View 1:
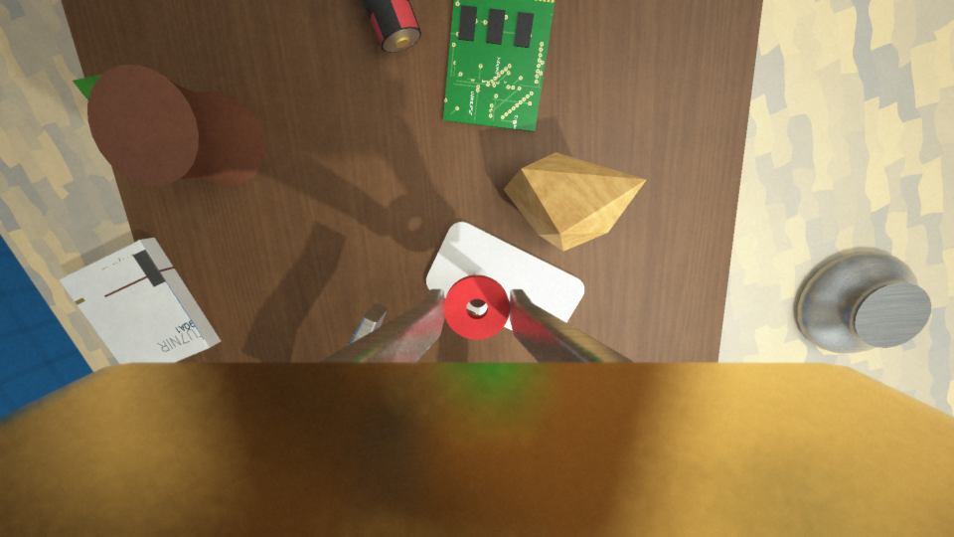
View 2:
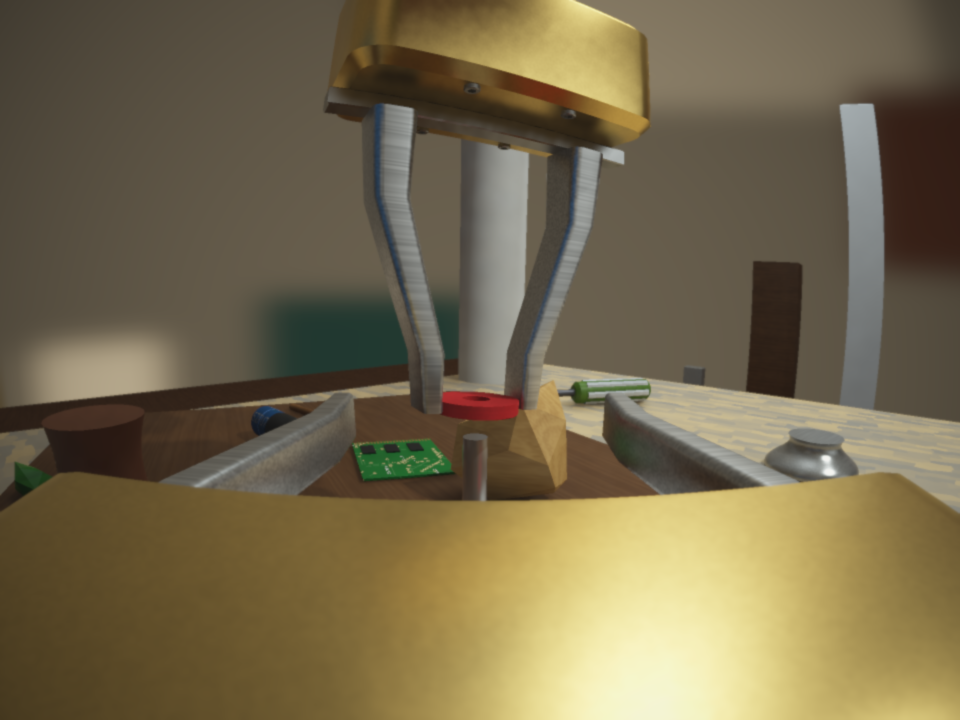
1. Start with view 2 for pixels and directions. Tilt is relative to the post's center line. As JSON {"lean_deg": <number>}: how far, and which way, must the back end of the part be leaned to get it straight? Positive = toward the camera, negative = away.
{"lean_deg": 2}

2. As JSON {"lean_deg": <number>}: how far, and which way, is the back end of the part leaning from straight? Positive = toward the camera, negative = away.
{"lean_deg": -2}

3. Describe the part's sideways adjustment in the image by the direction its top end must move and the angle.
Left, 2°

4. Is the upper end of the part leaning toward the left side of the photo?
No

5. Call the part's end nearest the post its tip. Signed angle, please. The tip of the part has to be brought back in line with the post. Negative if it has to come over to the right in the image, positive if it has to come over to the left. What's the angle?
-2°
